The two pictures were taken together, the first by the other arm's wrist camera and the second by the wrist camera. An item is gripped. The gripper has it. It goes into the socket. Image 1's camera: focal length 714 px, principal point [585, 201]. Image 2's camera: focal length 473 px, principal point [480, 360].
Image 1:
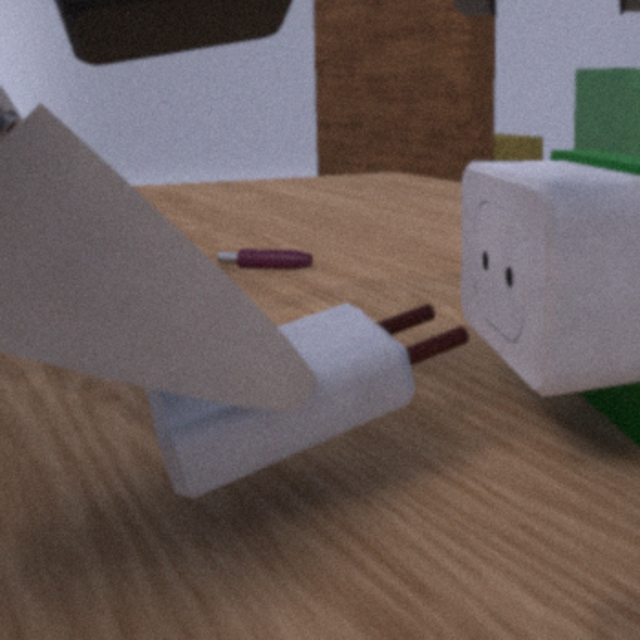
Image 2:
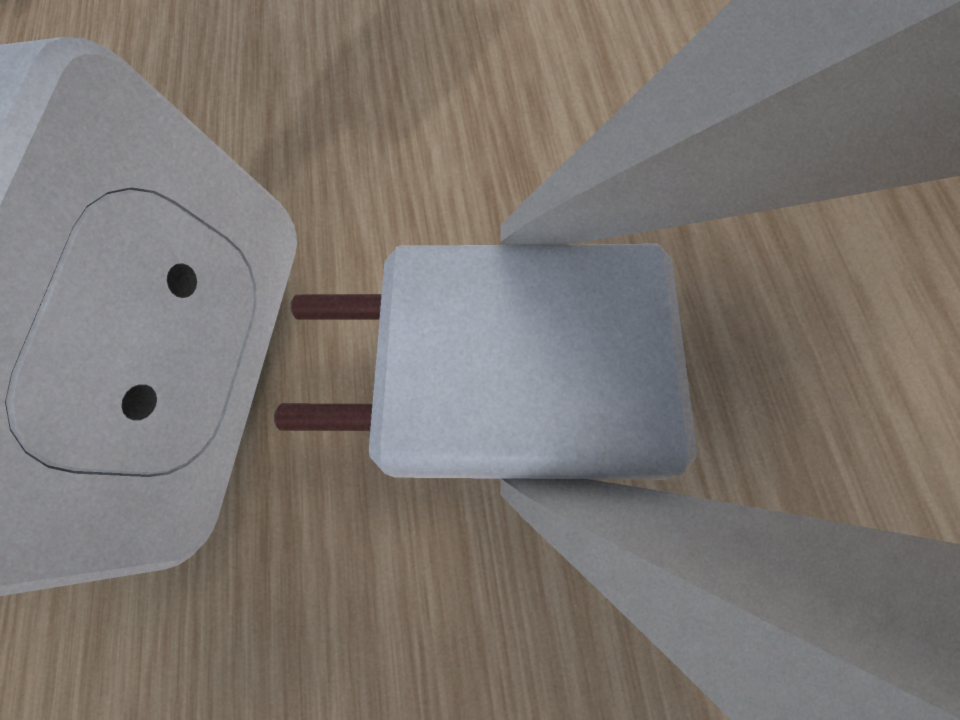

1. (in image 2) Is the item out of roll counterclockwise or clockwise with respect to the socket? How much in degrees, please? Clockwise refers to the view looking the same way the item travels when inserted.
3.0° clockwise
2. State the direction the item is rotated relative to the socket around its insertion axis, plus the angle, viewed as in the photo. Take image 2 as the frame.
clockwise, 3.0°
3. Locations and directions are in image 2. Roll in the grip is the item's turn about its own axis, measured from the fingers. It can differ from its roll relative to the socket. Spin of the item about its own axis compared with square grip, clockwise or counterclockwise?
clockwise
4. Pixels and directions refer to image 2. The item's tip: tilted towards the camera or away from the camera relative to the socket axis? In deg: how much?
14.0° towards
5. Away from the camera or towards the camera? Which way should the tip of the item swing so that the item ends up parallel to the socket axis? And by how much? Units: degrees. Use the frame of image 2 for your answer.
14.0° away
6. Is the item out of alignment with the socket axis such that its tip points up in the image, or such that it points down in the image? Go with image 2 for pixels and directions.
down
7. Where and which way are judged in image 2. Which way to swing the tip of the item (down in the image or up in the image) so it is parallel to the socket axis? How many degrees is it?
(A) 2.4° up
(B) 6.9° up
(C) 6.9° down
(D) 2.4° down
B
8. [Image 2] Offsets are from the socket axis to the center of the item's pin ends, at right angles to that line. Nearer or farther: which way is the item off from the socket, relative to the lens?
Farther
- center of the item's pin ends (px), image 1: [448, 321]
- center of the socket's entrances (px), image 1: [496, 268]
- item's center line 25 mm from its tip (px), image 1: [347, 361]
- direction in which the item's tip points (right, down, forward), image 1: [0.81, -0.26, 0.53]
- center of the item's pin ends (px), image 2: [287, 359]
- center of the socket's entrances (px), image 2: [161, 339]
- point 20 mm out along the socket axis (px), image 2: [274, 353]
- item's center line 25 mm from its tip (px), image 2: [438, 359]
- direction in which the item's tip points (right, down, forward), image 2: [-1.00, 0.00, 0.03]
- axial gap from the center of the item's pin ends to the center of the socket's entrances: 0.0127 m
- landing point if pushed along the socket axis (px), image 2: [225, 352]
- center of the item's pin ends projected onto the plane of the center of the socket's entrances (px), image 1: [498, 316]
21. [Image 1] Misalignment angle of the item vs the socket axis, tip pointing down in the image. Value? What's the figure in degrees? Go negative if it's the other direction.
-14.4
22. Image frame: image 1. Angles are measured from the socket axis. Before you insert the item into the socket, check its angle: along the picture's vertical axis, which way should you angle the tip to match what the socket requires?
Down
